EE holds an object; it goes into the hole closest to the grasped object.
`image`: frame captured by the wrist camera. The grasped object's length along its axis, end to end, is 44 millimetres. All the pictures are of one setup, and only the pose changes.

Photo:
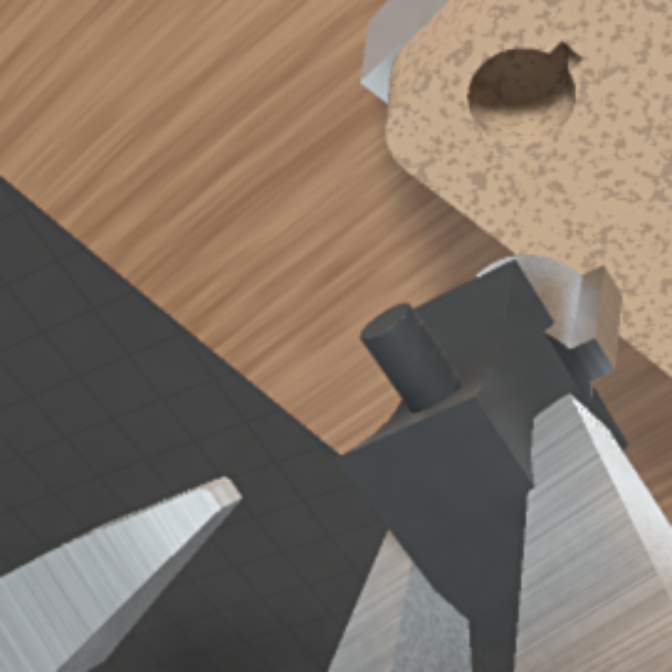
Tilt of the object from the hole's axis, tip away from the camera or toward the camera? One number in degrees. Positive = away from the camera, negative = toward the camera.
+11
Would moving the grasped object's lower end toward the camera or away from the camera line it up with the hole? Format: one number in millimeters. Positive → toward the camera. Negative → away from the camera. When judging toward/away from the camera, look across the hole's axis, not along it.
+2.4
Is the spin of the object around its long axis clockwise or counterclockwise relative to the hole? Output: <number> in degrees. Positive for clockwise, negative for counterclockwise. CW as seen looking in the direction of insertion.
+15

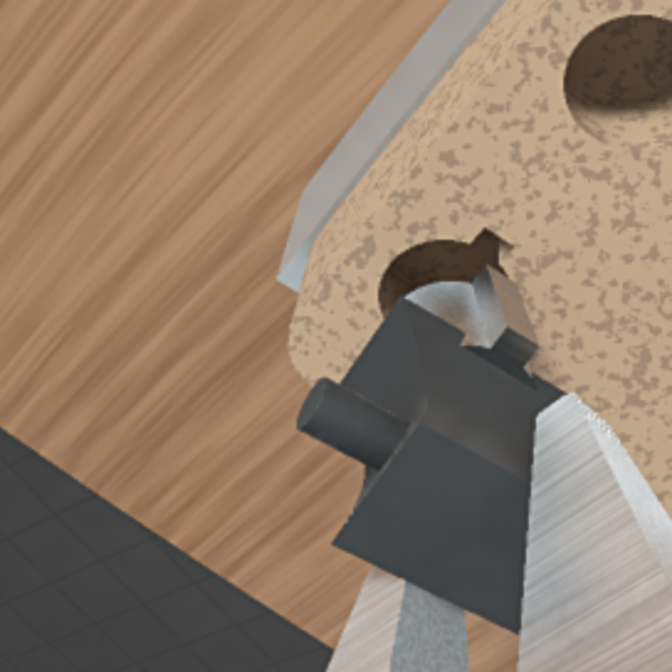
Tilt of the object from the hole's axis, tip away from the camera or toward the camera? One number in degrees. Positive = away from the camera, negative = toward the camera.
+9
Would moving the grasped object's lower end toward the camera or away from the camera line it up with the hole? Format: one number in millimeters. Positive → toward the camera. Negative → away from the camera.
+1.7
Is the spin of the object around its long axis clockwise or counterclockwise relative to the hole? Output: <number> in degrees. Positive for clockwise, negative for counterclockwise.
-2
